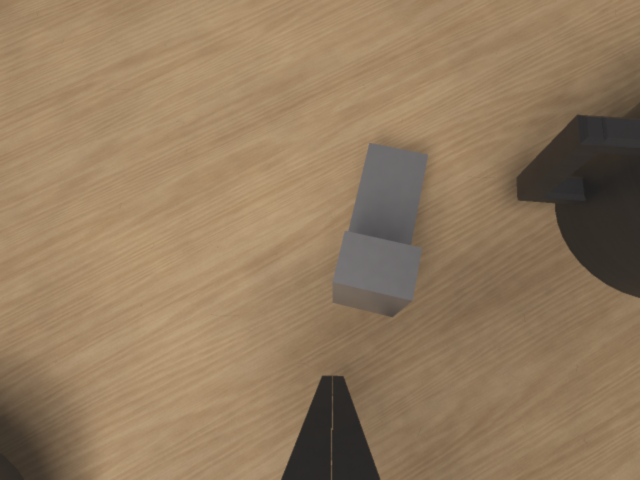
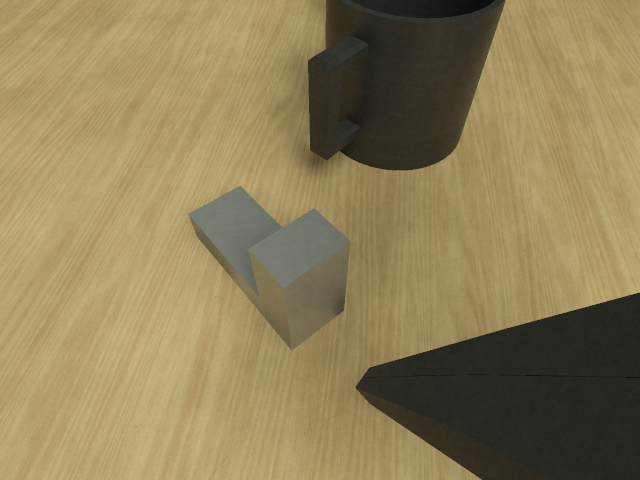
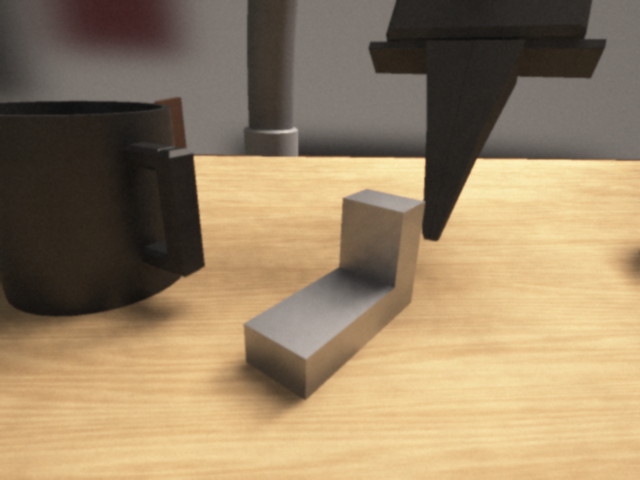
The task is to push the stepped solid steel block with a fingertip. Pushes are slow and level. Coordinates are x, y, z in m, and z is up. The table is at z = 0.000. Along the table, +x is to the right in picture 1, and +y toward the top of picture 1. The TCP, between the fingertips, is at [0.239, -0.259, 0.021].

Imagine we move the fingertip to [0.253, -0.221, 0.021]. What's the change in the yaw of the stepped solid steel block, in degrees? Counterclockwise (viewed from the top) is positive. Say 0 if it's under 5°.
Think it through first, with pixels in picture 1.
The push goes from [332, 381] to [362, 289].
In picture 1, it goes mostly up.
The center of mass is at [378, 241].
The push's line passes through the center of mass.
Pushing up, through the center of mass, slides it with almost no turn.
Answer: 0

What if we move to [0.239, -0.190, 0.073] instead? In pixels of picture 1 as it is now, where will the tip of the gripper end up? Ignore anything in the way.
[330, 174]

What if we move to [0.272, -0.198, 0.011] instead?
[399, 246]

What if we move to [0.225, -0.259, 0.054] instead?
[289, 384]

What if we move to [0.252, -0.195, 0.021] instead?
[358, 234]
